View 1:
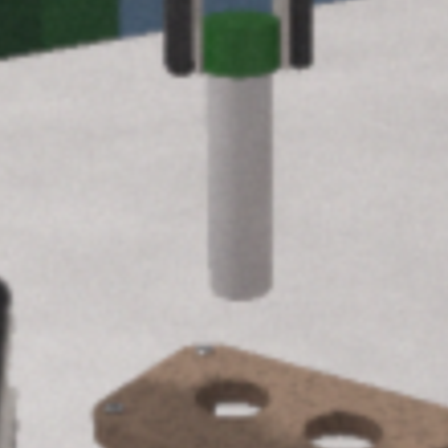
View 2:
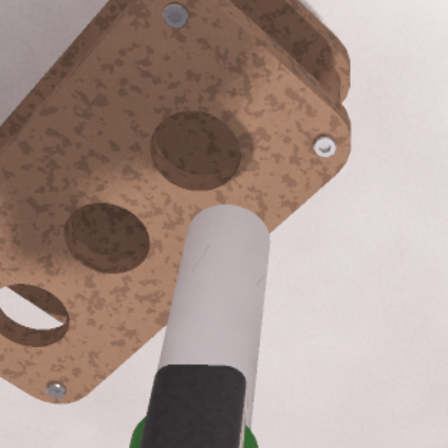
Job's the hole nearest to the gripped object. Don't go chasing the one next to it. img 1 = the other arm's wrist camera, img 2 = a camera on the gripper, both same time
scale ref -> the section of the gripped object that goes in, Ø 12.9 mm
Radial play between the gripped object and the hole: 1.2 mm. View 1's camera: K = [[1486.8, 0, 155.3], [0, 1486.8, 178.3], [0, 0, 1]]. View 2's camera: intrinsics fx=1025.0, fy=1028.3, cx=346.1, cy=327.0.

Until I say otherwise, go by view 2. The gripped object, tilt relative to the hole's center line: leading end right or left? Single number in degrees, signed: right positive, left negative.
0
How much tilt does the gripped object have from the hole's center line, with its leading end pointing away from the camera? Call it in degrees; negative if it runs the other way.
0
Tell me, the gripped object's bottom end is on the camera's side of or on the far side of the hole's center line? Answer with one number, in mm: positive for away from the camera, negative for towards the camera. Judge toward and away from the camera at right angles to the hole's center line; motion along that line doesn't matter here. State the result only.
+1.5
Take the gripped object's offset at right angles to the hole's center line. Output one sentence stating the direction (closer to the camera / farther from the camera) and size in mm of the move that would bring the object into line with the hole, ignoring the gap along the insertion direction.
Move it 1.5 mm closer to the camera.
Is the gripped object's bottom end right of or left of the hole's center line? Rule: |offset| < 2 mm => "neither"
Right
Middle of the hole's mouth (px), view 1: (232,398)
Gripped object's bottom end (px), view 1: (241,289)
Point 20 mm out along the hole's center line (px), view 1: (232,306)
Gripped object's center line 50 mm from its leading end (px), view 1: (239,48)
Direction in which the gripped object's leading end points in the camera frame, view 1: [0.02, 0.95, 0.33]
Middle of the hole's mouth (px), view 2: (195,152)
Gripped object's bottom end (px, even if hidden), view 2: (229,236)
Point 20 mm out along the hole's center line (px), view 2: (180,216)
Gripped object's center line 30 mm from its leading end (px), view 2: (209,362)
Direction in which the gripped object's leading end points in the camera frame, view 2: [0.00, -0.63, 0.78]
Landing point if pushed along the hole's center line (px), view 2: (240,169)
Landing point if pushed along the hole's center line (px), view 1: (241,380)
